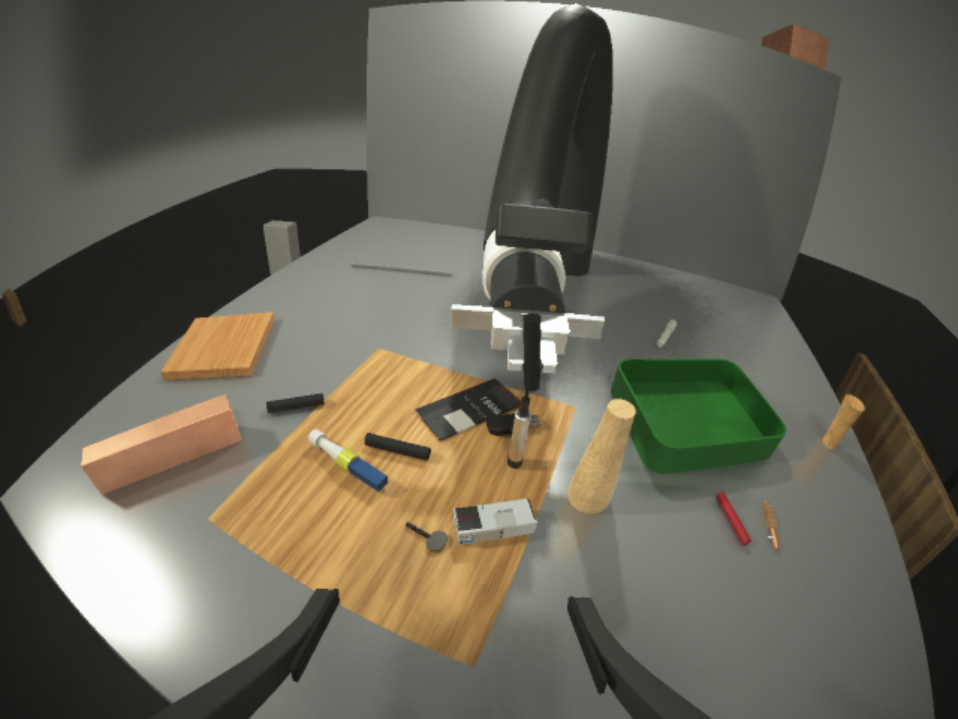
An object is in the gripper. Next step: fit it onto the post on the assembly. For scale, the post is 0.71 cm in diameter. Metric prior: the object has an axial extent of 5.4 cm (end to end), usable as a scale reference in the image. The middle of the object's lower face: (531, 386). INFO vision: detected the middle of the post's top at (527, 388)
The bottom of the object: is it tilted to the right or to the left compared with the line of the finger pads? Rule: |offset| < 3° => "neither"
Right
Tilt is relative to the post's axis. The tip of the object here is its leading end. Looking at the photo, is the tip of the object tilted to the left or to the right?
To the right.
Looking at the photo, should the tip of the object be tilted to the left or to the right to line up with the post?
To the left.
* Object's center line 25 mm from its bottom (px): (532, 356)
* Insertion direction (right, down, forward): [-0.06, 0.81, 0.58]
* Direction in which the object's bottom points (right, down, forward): [0.06, 0.82, 0.58]
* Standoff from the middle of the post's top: 2 mm
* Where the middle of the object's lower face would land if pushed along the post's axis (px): (531, 388)
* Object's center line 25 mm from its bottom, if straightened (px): (537, 356)
